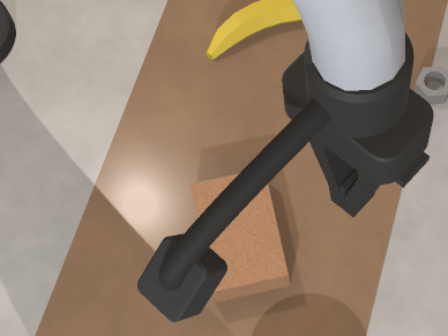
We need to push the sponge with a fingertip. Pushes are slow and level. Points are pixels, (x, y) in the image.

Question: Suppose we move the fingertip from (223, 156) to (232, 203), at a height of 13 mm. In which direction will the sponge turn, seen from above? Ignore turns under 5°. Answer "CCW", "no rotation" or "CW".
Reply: no rotation
